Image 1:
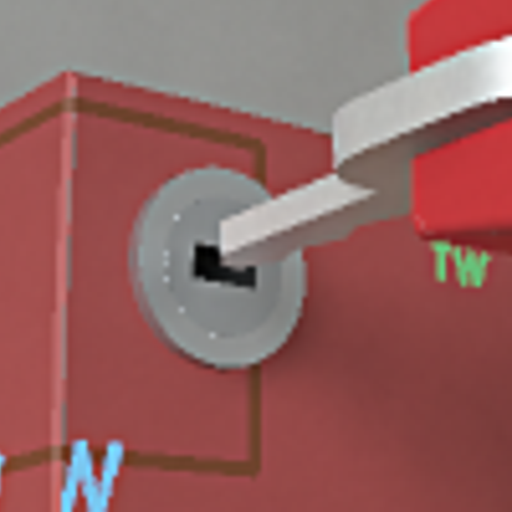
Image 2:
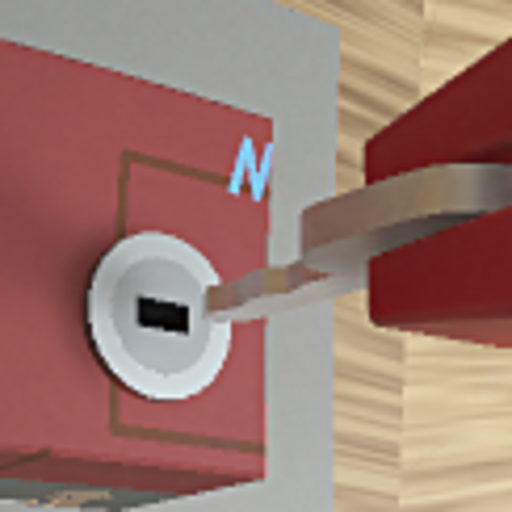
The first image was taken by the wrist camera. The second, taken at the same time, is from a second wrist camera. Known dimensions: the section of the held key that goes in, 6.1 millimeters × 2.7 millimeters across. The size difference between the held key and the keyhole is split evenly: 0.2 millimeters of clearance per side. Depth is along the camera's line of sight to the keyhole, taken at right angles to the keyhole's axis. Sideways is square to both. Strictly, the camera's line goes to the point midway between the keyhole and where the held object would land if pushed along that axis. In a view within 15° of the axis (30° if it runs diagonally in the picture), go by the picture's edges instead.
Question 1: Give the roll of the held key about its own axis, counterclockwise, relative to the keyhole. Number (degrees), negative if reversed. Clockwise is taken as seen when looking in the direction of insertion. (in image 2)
+3.2
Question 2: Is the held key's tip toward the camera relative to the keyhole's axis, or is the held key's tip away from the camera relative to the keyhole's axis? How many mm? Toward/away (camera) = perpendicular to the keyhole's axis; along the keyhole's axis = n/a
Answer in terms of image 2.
away, 2.5 mm
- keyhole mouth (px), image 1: [224, 266]
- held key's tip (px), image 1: [230, 251]
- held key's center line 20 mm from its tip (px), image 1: [395, 185]
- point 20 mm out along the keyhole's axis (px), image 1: [382, 213]
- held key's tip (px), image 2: [211, 308]
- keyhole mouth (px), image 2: [162, 315]
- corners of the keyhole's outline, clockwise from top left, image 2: [136, 295], [189, 306], [188, 335], [135, 325]
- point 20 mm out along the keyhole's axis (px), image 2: [291, 266]
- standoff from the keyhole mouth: 4.5 mm
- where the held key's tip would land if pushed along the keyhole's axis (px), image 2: [184, 318]
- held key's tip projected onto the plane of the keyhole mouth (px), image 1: [198, 262]
